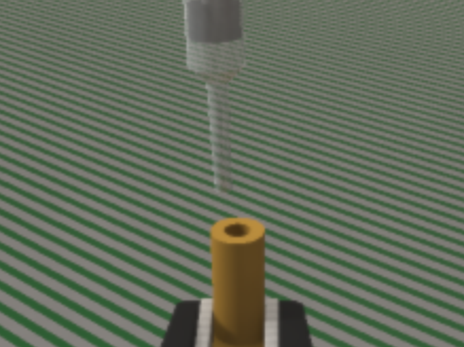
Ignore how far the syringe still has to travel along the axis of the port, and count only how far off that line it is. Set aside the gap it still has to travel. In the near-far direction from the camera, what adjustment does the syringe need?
Move it nearer the camera.
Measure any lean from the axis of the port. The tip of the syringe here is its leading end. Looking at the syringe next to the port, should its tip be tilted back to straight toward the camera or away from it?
Its tip should be tilted back away from the camera.
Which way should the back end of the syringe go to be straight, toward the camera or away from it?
Toward the camera, by 4°.
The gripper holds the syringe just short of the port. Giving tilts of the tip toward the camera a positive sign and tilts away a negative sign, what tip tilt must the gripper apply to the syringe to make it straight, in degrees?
-4°
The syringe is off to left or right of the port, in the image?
Left
